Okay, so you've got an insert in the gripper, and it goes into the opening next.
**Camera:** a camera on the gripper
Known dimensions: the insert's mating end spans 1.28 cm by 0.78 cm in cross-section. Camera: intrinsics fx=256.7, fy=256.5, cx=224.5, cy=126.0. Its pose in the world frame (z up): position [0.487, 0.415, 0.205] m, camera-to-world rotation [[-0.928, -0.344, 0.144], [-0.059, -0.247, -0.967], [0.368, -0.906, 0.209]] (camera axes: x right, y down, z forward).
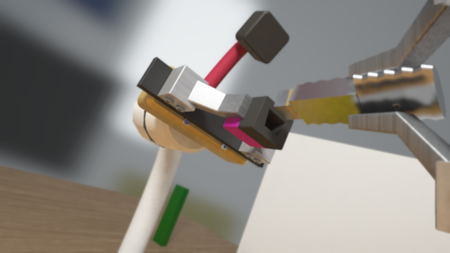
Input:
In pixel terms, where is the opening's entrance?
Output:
[274, 123]
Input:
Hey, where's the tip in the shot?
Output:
[281, 106]
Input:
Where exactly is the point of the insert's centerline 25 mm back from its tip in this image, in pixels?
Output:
[335, 102]
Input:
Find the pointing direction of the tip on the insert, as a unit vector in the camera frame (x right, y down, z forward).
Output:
[-0.66, 0.01, 0.75]
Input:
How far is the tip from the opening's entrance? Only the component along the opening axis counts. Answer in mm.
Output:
7.4 mm
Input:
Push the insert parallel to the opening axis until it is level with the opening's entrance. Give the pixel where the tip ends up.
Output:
[270, 107]
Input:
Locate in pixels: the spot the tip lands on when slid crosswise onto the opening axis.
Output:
[286, 124]
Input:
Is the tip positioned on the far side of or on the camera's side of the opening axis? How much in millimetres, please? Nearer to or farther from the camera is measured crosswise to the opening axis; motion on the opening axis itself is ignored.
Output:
3.1 mm to the camera's side
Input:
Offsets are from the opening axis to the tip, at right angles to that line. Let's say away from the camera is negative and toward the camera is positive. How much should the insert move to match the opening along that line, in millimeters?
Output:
-3.1 mm
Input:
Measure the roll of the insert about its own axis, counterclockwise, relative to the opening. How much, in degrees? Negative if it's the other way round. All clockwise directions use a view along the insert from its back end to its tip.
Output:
-4
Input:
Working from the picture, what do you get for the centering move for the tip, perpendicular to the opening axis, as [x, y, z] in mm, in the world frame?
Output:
[-4.9, -4.1, -5.8]
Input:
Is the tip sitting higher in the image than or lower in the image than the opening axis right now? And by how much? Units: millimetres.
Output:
8.1 mm higher
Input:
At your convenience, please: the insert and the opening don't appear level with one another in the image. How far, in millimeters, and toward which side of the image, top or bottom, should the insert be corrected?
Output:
Toward the bottom, 8.1 mm
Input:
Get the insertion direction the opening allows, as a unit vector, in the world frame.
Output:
[0.66, -0.75, -0.02]
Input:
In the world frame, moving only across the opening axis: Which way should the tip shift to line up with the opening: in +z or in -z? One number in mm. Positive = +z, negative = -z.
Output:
-5.8
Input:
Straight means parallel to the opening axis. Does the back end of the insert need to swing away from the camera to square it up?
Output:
No
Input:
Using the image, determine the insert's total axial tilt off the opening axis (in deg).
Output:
7
